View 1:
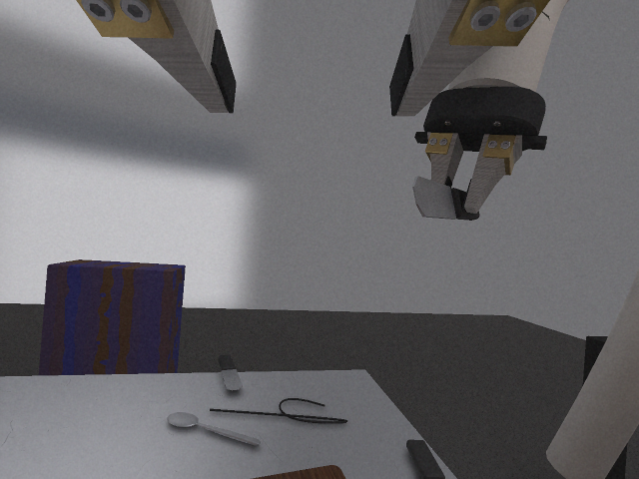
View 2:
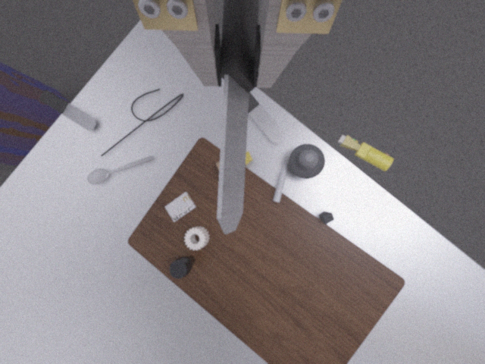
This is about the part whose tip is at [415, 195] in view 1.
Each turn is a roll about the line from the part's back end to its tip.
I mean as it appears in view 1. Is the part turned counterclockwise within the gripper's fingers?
Yes
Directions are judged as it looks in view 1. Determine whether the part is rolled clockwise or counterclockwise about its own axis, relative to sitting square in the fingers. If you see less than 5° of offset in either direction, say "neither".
Counterclockwise
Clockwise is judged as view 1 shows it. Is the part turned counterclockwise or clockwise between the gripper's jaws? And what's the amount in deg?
23° counterclockwise
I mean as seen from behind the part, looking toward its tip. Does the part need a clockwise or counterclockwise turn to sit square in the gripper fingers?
Counterclockwise
